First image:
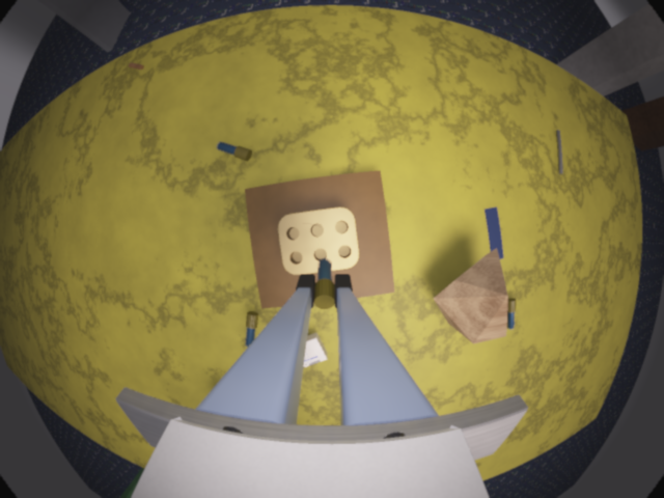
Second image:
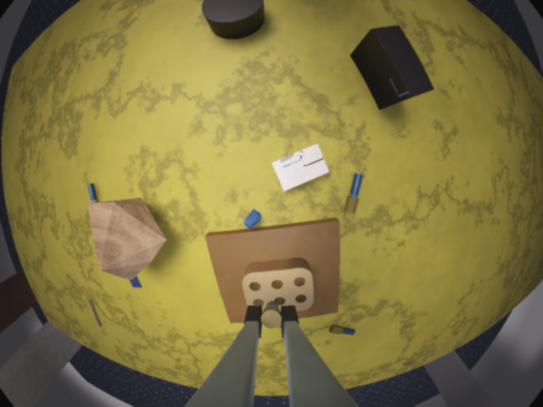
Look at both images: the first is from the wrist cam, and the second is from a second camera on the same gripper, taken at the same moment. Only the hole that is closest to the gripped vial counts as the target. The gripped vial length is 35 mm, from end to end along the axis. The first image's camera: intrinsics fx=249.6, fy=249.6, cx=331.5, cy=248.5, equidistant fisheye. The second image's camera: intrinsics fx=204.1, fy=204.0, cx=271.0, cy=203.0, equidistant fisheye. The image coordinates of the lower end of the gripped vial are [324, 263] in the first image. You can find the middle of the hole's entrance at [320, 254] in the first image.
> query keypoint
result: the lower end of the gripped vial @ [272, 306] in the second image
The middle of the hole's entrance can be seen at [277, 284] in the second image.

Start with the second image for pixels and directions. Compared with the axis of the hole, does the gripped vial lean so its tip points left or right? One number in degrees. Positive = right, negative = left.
0

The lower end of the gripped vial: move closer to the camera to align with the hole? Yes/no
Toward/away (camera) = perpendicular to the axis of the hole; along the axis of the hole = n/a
No

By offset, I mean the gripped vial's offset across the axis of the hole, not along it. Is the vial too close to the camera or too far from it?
Too close

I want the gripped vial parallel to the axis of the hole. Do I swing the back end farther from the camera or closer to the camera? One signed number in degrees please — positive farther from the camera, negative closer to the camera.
30
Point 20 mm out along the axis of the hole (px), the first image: [319, 257]
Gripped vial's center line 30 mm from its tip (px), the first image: [324, 295]
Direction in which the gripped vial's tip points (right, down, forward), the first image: [-0.02, -0.56, 0.83]
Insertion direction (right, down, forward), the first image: [-0.01, -0.07, 1.00]
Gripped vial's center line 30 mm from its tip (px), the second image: [271, 317]
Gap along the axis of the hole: 32 mm
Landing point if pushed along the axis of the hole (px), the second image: [272, 282]
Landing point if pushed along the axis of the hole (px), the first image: [325, 257]

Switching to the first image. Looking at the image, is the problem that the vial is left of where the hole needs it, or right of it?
It's right of it.
